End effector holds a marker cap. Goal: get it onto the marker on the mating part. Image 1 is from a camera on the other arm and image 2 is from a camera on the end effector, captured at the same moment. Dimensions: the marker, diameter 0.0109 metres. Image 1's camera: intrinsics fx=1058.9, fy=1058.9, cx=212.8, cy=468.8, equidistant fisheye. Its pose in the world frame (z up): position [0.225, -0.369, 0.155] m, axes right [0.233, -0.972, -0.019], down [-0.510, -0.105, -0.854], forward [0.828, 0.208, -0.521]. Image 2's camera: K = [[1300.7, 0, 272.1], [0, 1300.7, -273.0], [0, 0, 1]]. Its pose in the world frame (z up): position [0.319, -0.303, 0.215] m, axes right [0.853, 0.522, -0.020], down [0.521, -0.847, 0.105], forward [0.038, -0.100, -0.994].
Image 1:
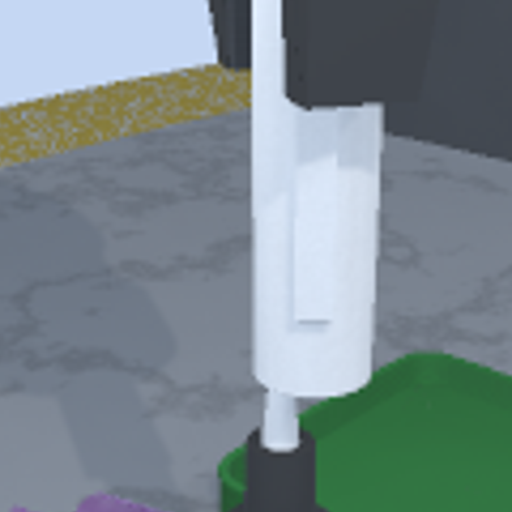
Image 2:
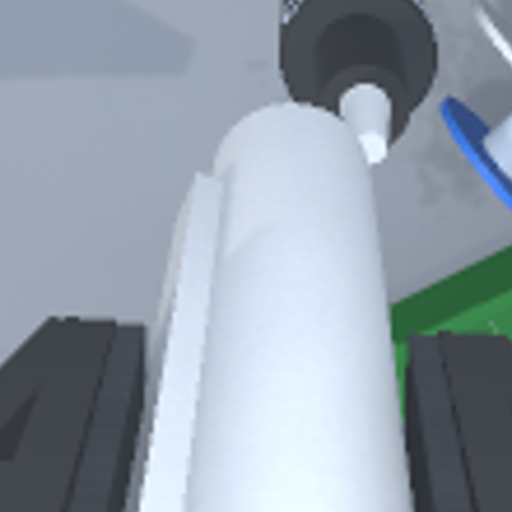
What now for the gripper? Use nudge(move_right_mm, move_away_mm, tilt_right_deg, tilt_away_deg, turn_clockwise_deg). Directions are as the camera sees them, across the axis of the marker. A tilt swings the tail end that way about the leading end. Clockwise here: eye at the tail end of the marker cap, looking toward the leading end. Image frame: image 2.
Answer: nudge(7.9, -0.7, 0, 0, 0)
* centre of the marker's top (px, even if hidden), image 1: (281, 377)
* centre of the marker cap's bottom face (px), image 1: (312, 372)
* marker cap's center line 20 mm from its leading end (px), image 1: (315, 226)
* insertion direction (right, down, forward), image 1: [0.02, 0.85, 0.52]
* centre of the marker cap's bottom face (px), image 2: (291, 178)
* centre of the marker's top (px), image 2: (370, 148)
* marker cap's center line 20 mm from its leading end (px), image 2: (290, 288)
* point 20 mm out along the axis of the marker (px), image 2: (383, 249)
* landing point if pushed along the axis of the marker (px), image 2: (291, 159)
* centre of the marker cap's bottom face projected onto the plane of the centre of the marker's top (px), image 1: (311, 401)
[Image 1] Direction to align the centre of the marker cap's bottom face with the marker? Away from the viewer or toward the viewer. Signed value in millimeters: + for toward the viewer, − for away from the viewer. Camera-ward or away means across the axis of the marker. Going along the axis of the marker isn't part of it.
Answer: -7
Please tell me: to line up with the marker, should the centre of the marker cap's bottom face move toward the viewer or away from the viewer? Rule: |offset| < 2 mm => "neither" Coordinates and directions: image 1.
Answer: away
